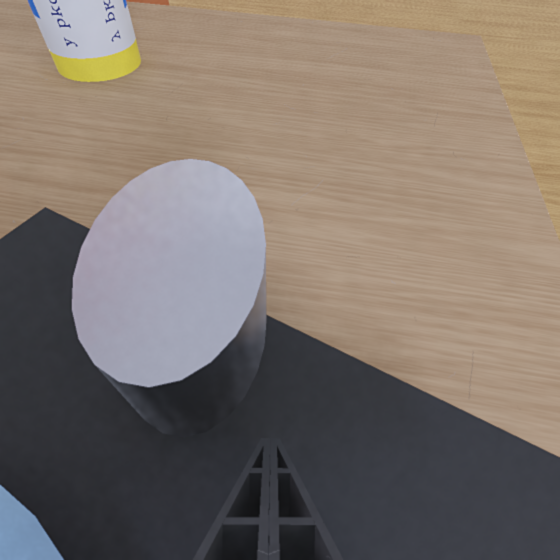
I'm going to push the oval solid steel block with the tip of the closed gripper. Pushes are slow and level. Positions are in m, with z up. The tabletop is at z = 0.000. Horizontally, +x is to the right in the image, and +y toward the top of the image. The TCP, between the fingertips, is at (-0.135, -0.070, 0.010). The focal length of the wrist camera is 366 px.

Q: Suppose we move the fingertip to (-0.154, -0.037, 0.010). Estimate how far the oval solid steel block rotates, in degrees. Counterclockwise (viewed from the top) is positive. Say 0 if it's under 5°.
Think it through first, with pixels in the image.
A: The push goes from (270, 453) to (214, 344).
In the image, it goes mostly up.
The center of mass is at (187, 288). Projected to the push's height, it's at (192, 306).
The push's line passes through the center of mass.
Pushing up, through the center of mass, slides it with almost no turn.
Answer: 0
